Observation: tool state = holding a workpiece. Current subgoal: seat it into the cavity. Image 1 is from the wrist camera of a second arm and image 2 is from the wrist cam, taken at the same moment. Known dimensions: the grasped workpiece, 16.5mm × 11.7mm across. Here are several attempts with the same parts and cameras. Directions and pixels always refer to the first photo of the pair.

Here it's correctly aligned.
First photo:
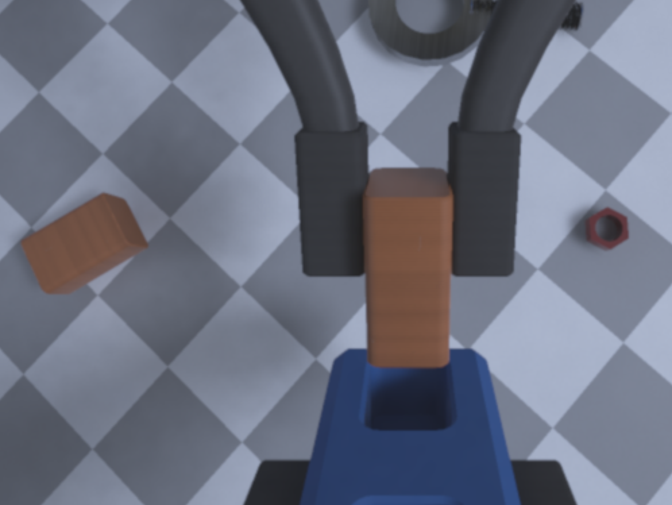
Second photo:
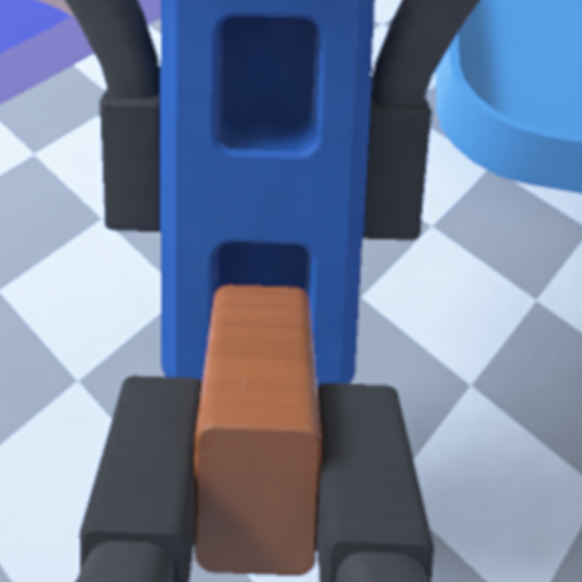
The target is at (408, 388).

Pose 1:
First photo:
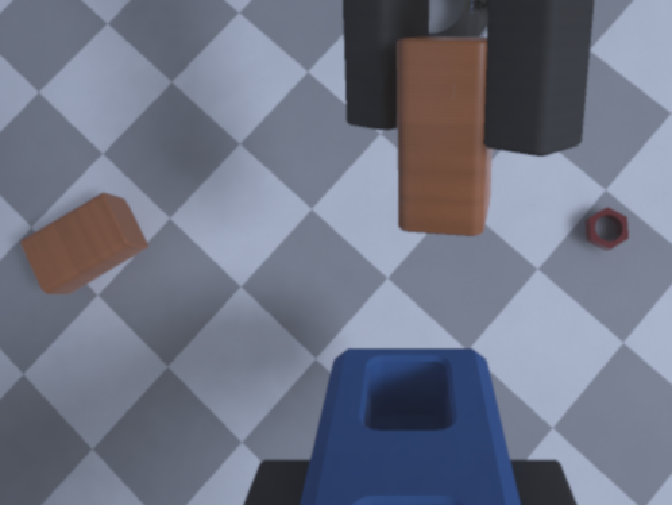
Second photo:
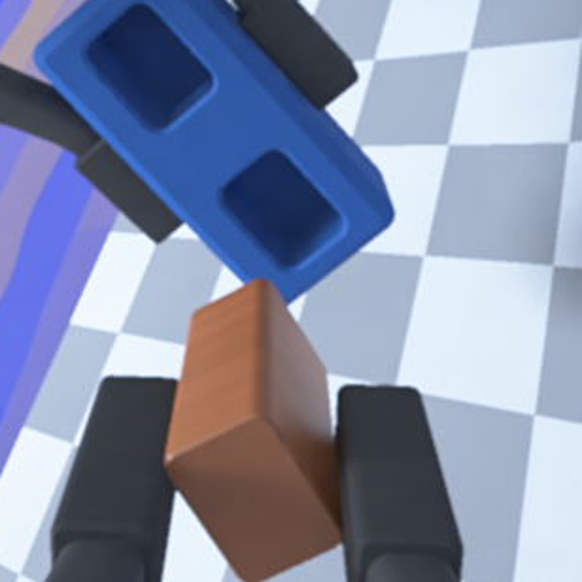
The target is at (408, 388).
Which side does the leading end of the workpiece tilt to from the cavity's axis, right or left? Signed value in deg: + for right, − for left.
0
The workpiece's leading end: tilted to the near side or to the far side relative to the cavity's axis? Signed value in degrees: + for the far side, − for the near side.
0
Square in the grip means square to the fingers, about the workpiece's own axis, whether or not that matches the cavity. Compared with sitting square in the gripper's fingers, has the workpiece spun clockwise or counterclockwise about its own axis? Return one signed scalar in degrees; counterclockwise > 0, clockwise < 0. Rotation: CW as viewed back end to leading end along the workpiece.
+32
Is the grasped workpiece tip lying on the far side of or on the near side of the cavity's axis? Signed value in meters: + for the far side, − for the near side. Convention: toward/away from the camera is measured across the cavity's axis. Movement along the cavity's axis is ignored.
+0.002
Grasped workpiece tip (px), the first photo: (446, 215)

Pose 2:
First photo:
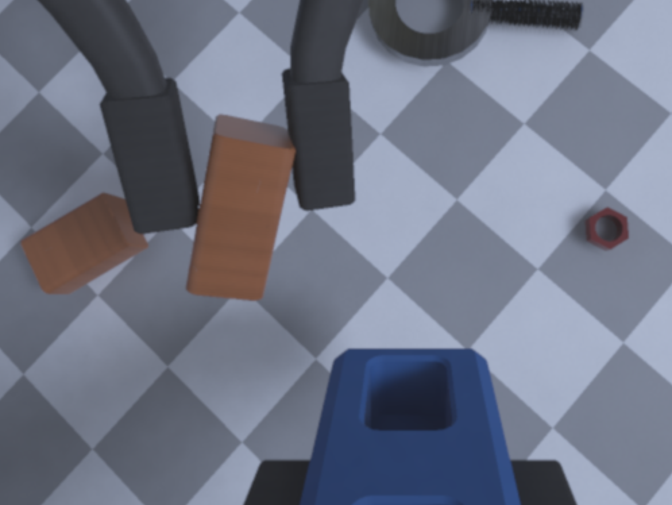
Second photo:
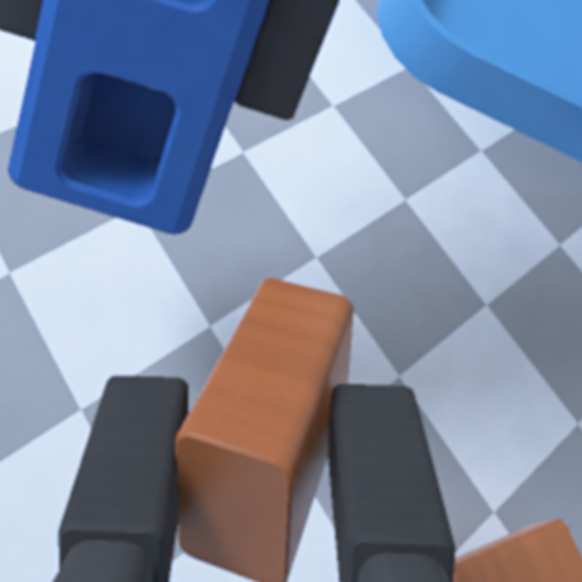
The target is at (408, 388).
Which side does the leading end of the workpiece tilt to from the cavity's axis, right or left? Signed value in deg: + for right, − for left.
-15
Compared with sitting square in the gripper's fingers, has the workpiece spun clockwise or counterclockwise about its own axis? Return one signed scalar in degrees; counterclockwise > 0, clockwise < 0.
0
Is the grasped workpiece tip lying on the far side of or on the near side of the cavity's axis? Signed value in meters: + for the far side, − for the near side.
+0.015
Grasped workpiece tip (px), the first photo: (225, 275)

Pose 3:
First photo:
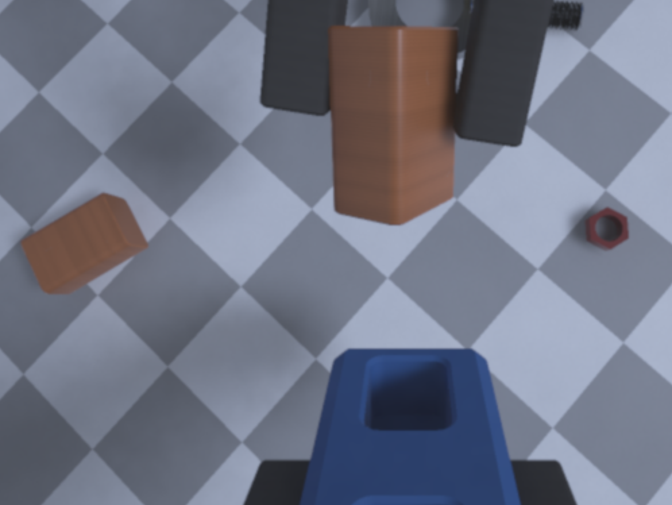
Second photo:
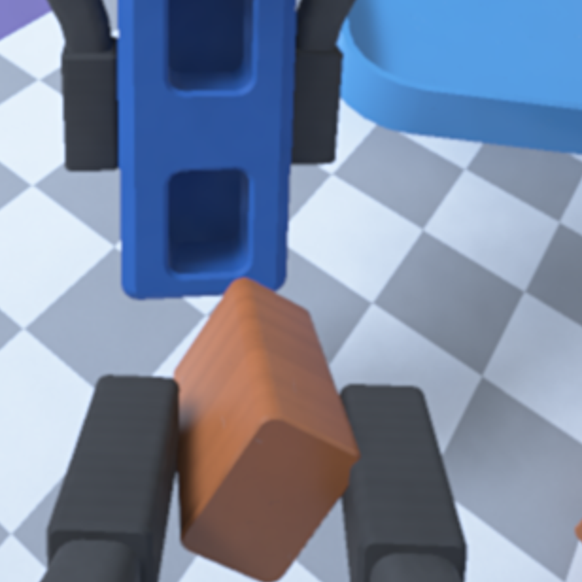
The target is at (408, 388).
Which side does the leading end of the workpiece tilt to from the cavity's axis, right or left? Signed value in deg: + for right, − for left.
0
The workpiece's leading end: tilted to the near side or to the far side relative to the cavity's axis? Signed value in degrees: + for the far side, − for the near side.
0
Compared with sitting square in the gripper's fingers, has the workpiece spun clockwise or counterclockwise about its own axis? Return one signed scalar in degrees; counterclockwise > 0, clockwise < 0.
-32
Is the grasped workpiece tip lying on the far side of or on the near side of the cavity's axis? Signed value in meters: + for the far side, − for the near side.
+0.002
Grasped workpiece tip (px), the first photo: (396, 204)

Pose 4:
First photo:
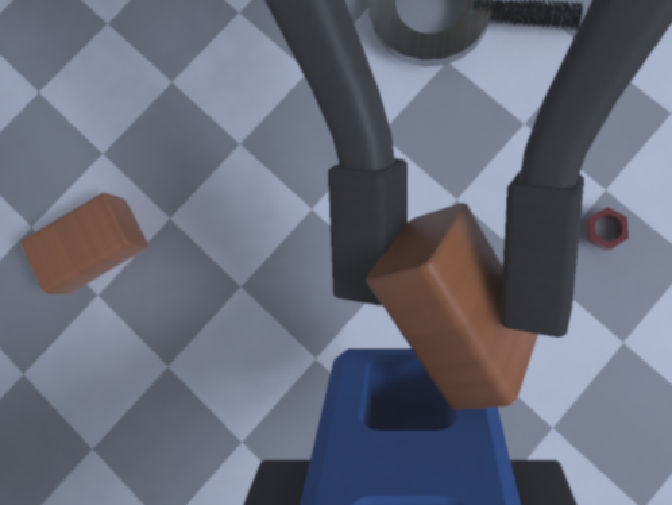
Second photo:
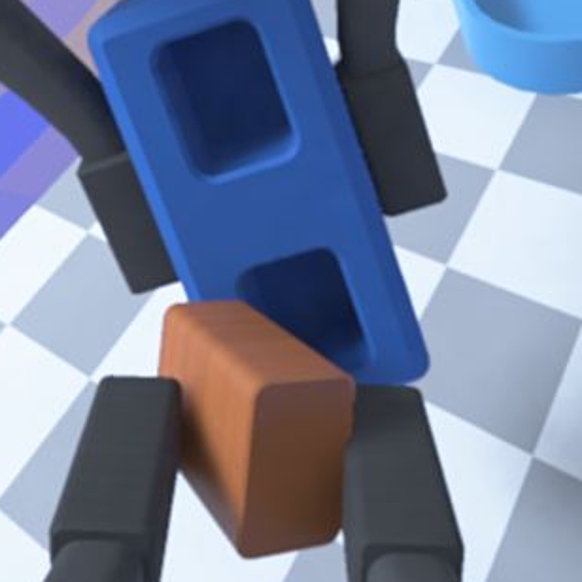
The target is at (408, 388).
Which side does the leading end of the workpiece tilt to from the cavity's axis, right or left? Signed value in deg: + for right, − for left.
+30
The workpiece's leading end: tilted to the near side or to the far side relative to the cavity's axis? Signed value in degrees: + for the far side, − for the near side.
+5
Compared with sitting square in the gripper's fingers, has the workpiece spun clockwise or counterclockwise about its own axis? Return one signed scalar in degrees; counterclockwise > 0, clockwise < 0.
-5
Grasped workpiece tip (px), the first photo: (496, 367)

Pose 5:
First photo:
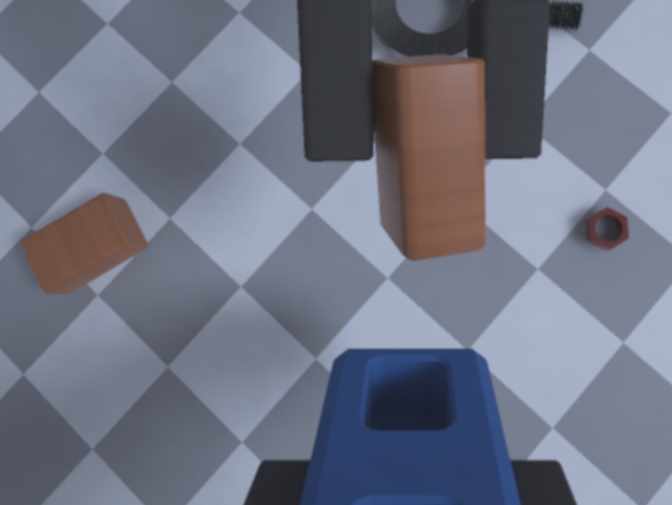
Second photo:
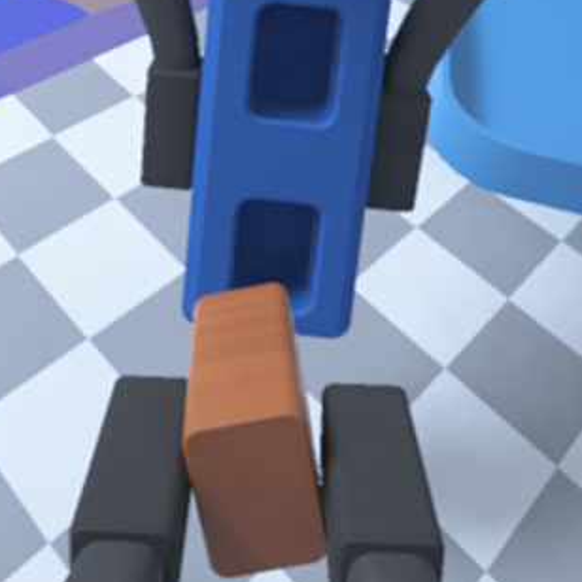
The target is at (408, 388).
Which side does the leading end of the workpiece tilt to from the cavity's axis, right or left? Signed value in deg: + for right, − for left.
+3
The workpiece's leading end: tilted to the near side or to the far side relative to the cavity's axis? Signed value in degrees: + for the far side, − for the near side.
0
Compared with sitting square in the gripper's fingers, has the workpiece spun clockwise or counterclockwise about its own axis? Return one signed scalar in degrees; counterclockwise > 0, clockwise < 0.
+12
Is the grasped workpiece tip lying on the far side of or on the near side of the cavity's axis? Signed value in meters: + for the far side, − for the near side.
0.000
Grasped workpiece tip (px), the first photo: (429, 235)
